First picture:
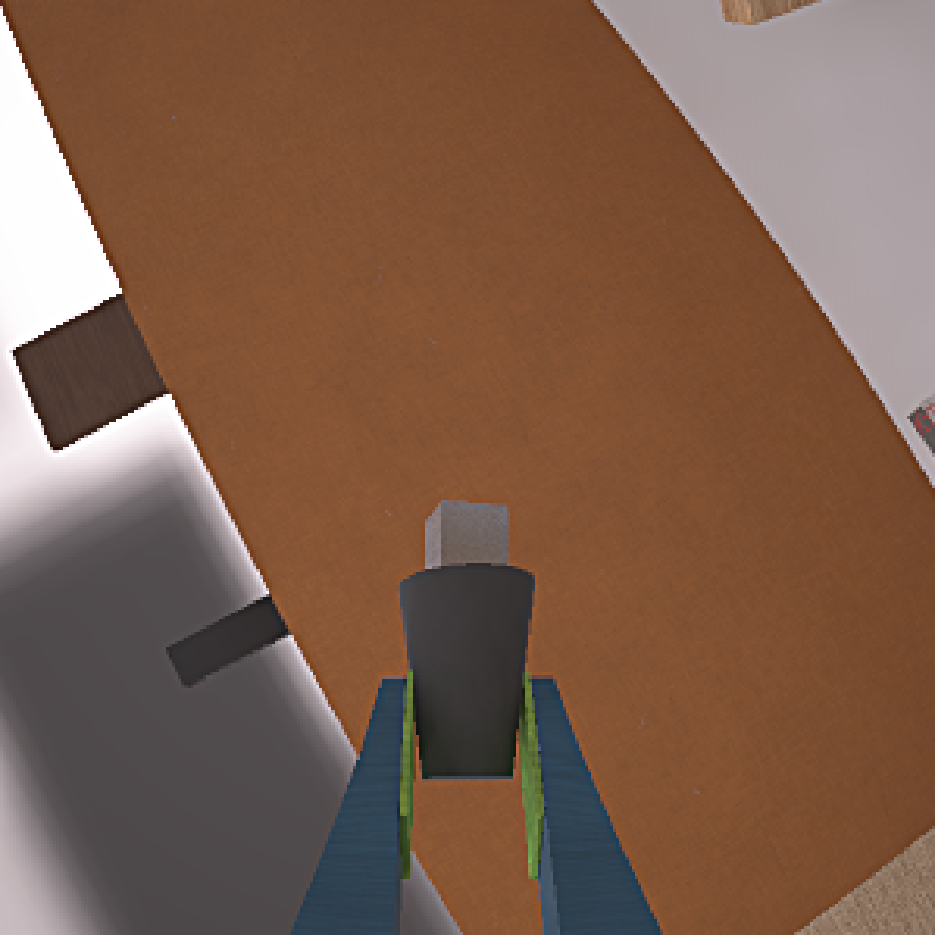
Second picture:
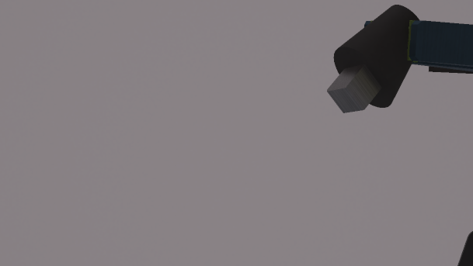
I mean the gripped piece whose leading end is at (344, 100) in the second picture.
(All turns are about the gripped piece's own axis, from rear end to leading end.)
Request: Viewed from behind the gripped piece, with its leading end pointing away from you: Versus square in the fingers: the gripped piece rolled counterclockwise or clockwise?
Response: clockwise
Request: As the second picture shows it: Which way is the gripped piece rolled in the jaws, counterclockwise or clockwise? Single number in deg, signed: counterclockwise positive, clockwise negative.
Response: 13.4
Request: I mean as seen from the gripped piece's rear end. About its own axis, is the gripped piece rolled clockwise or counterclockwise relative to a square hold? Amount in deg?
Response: 13.4° clockwise
